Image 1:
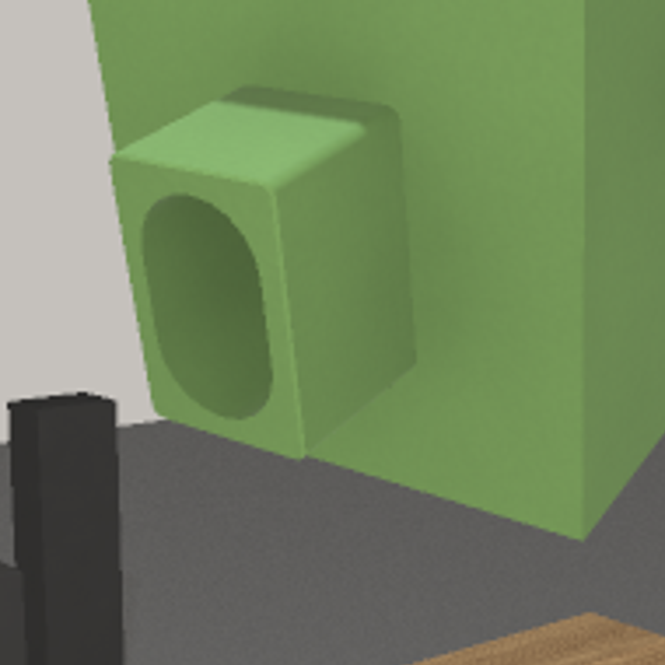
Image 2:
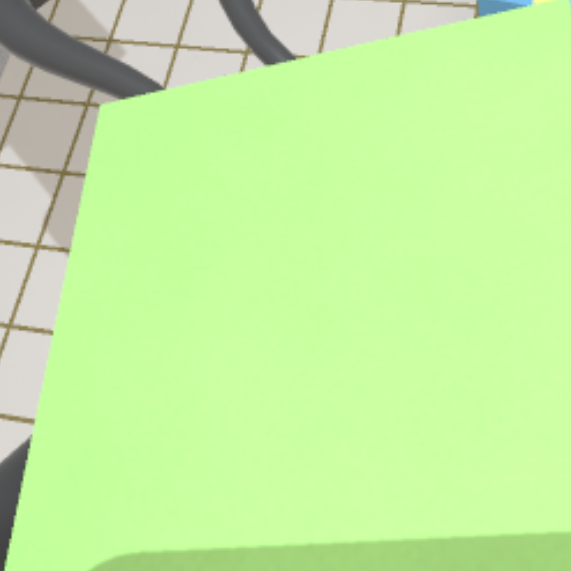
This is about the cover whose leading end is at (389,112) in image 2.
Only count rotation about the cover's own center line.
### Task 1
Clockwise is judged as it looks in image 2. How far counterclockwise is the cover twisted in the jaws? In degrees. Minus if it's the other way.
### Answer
15

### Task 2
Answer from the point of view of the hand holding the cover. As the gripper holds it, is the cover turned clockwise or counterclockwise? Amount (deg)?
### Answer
counterclockwise, 15°

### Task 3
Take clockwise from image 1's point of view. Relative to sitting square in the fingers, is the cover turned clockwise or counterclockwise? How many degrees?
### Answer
clockwise, 15°

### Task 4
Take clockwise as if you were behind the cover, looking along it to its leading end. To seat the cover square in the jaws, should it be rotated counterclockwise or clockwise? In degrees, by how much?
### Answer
clockwise, 15°
